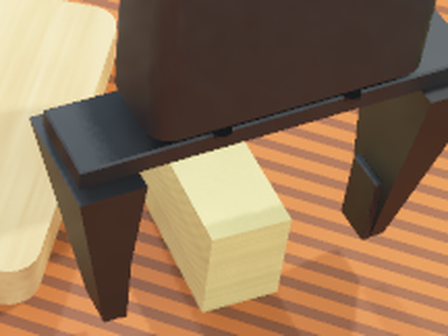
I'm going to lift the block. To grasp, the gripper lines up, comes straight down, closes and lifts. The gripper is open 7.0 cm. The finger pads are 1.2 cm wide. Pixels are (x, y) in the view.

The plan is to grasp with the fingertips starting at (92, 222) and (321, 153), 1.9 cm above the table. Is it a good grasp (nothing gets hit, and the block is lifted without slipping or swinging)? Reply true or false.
true
